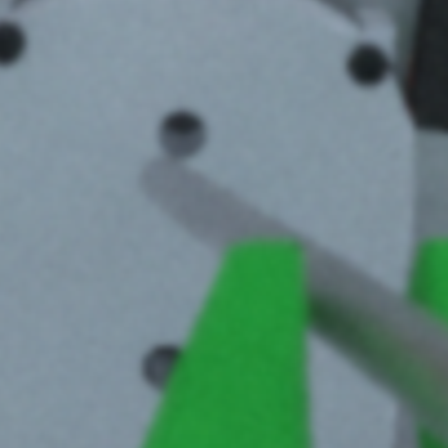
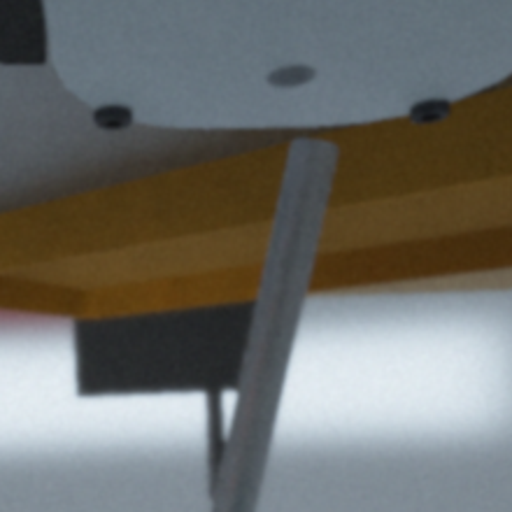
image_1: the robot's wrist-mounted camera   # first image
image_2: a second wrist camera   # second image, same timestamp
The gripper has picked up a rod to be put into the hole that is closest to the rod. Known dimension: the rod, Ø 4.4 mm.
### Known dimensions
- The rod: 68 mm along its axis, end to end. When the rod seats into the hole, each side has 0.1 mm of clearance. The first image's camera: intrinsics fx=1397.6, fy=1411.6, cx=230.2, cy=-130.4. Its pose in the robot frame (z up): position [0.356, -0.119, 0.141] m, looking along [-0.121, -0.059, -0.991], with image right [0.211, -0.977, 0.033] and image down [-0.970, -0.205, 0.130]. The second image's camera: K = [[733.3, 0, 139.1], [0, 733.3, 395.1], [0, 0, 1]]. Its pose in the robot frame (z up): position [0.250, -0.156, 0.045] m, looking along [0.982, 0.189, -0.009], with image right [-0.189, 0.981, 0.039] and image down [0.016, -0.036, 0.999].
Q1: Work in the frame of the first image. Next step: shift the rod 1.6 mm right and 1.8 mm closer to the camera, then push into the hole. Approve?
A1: No. Swing the rod's rear end 12.9° left and 11.5° farther from the camera, pivoting on its tip. Then make that move, and push it straight in.
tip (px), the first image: (163, 179)
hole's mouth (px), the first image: (182, 134)
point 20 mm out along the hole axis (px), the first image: (181, 215)
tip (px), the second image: (315, 144)
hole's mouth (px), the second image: (291, 76)
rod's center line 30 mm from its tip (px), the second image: (246, 452)
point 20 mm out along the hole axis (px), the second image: (300, 286)
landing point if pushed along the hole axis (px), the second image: (312, 67)
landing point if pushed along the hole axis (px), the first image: (164, 153)

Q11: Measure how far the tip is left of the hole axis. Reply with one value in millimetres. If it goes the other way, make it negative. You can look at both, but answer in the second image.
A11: -2.0

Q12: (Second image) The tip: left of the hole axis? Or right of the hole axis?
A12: right
